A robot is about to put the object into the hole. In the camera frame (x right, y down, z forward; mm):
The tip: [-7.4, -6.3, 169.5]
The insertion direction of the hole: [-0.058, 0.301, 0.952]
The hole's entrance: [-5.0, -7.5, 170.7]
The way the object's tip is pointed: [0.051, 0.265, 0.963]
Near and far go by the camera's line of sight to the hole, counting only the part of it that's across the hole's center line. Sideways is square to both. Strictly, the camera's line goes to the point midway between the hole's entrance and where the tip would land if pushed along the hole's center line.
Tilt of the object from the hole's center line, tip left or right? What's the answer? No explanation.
right

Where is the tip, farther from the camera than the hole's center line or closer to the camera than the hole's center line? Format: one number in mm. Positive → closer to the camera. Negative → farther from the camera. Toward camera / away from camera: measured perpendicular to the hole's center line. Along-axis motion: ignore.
+1.6

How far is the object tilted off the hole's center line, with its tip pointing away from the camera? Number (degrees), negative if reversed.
+3

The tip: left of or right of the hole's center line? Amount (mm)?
2.3 mm left
